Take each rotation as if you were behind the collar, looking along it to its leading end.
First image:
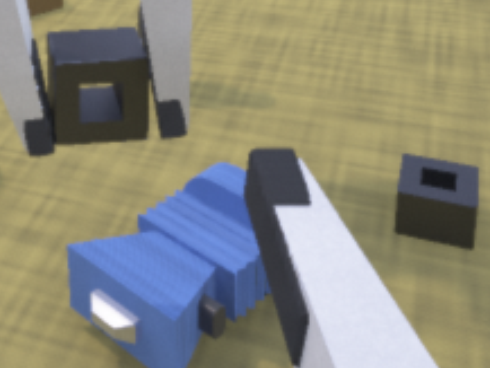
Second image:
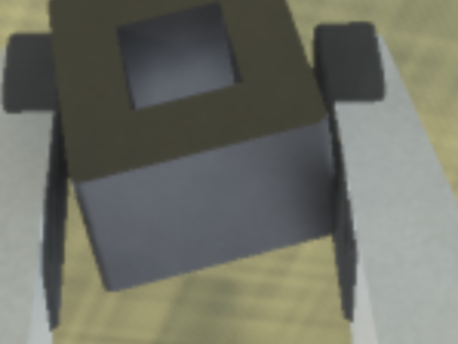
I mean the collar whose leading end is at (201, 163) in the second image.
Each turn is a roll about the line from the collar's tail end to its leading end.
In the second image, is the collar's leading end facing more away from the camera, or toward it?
away
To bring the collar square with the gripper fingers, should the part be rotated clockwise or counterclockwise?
clockwise
